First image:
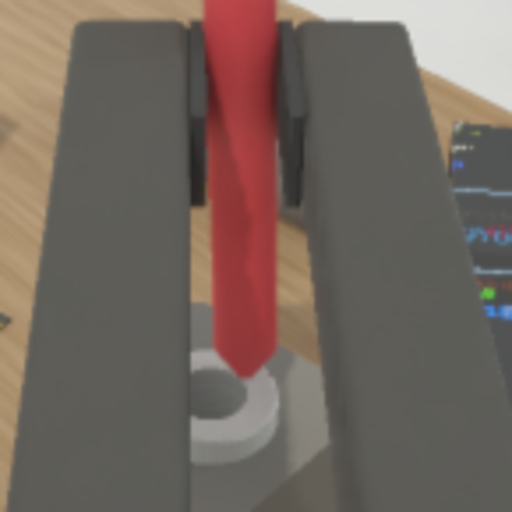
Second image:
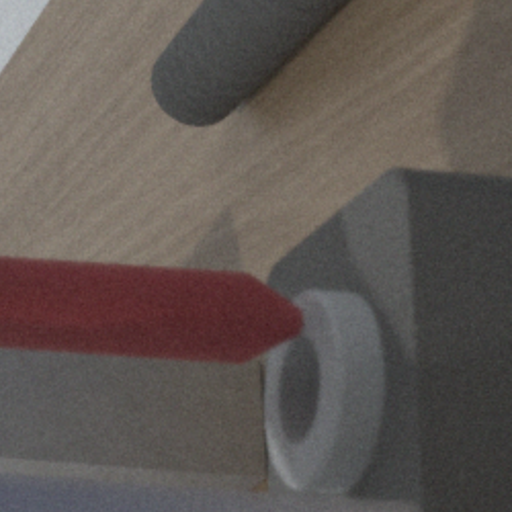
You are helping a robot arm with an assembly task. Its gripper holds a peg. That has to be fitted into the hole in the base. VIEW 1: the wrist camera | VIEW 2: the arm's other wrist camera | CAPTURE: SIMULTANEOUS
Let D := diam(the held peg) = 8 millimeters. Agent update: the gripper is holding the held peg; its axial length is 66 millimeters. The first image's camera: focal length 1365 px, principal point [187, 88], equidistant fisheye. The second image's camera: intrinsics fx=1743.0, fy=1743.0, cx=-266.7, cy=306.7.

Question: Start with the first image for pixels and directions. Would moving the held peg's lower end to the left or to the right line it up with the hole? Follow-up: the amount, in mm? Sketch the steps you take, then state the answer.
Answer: Tip at [246, 373], hole at [210, 393]
Gap along the axis ≈ 0.2 mm
Pushed straight in, it lands at [246, 374]
Its miss has a component of 35.5 px to the right
Scale that way ≈ 7.85 px/mm
Offset = 35.5 / 7.85 = 4.5 mm
Final answer: Left, 4.5 mm
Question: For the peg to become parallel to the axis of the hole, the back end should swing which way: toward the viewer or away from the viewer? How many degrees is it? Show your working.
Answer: Tip at [246, 373]
50 mm back along its center line: [239, 19]
If it were straight, that would be at [258, 27]
The difference has a component of 8.6 px away from the viewer
At about 4.42 px/mm, that's 8.6 / 4.42 = 1.9 mm
Its back end leans asin(1.9 / 50) = 2° that way, so its tip points toward the viewer
Final answer: Toward, 2°
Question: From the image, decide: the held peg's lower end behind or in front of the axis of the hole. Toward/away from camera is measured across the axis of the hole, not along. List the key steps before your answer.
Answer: The first image: tip at [246, 373], hole at [210, 393]
The second image: tip at [299, 321], hole at [298, 389]
Let g be the gap along the axis, d the offset away from the first image's camera, and s the offset to the right in the first image
s ≈ 4.5 mm
In the first image it looks 2.7 mm out along the axis: 0.72 g + 0.69 d - 0.01 s = 2.7
In the second image it looks 0.4 mm out along the axis: 0.93 g + 0.29 d - 0.2 s = 0.4
Solving: g = 0.2 mm, d = 3.7 mm
Final answer: Behind
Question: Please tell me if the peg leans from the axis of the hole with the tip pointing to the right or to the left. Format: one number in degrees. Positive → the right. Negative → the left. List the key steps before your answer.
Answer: Tip at [246, 373]
50 mm back along its center line: [239, 19]
If it were straight, that would be at [258, 27]
The difference has a component of 18.5 px to the left
At about 9.23 px/mm, that's 18.5 / 9.23 = 2.0 mm
Its back end leans asin(2.0 / 50) = 2° that way, so its tip points to the right
Final answer: 2
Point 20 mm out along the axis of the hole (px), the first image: [212, 270]
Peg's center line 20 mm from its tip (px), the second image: [68, 306]
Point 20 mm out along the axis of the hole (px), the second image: [70, 371]
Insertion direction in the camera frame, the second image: [1.00, 0.08, 0.05]
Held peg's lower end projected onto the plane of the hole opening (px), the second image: [301, 322]
